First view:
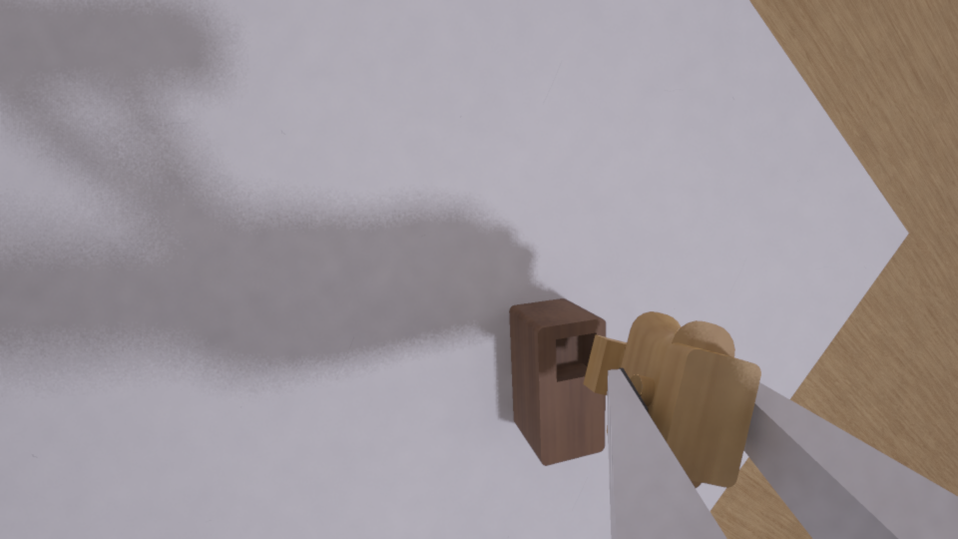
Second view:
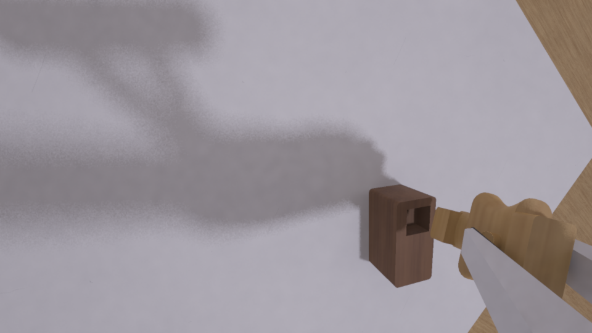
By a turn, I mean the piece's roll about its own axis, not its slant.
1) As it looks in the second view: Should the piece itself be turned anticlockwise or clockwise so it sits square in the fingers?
Anticlockwise
